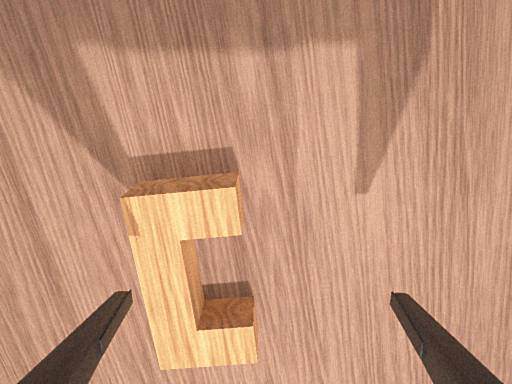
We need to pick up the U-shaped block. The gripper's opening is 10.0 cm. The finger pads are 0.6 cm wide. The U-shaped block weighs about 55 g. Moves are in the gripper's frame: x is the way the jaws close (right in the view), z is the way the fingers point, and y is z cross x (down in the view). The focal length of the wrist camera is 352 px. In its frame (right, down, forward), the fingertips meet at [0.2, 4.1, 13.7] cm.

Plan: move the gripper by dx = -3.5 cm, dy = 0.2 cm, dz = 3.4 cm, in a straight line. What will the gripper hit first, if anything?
Nothing
